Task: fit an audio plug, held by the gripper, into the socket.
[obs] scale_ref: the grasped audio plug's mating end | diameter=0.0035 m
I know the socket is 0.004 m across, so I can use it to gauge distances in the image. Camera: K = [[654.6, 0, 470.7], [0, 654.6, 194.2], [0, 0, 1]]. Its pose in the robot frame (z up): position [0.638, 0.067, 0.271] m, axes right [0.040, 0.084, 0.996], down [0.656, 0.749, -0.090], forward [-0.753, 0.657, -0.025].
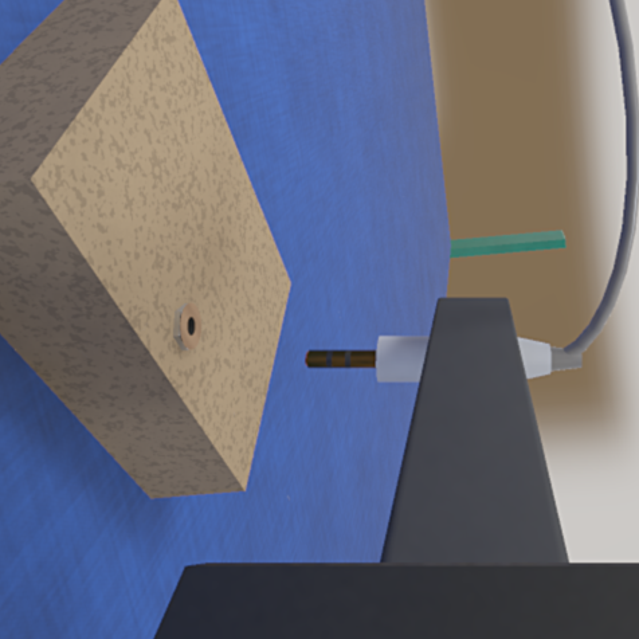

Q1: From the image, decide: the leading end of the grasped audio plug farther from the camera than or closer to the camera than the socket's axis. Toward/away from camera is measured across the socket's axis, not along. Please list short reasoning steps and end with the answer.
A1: Tip at x=306, y=358, socket at x=191, y=326
Gap along the axis ≈ 27.8 mm
Pushed straight in, it lands at x=164, y=370
Its miss has a component of 26.8 px closer to the camera
Scale that way ≈ 2.38 px/mm
Offset = 26.8 / 2.38 = 11.3 mm
=> closer

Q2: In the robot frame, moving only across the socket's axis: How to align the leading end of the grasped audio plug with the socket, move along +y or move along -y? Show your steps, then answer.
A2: Move down in the image ≈ -8.4 mm, along [0.79, 0.61, 0.00]
Move farther from the camera ≈ 11.3 mm, along [-0.61, 0.79, 0.00]
y: -8.4 × 0.61 + 11.3 × 0.79 = 3.8 mm
=> +y

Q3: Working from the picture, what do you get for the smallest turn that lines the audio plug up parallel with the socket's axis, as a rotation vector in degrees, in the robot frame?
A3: [5, -2, 0]

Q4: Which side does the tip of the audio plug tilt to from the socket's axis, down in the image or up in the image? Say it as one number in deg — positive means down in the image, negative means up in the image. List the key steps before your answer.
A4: Tip at x=306, y=358
30 mm back along its center line: x=462, y=358
If it were straight, that would be at x=461, y=345
The difference has a component of 13.4 px down in the image
At about 5.36 px/mm, that's 13.4 / 5.36 = 2.5 mm
Its rear end leans asin(2.5 / 30) = 5° that way, so its tip points up in the image
=> -5

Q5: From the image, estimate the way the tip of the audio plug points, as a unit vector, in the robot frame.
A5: [-0.04, -0.08, -1.00]

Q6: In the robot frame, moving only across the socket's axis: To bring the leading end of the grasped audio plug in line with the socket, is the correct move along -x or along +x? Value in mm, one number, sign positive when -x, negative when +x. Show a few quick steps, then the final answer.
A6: Move down in the image ≈ -8.4 mm, along [0.79, 0.61, 0.00]
Move farther from the camera ≈ 11.3 mm, along [-0.61, 0.79, 0.00]
x: -8.4 × 0.79 + 11.3 × -0.61 = -13.5 mm
=> 13.5

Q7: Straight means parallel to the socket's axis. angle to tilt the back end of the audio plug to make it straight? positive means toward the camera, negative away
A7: +2°

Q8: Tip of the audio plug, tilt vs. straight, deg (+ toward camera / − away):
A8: 2°

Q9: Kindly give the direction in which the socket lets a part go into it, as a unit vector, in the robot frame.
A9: [0.00, 0.00, -1.00]
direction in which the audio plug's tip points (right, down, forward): [-1.00, 0.00, 0.00]
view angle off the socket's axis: 65 degrees
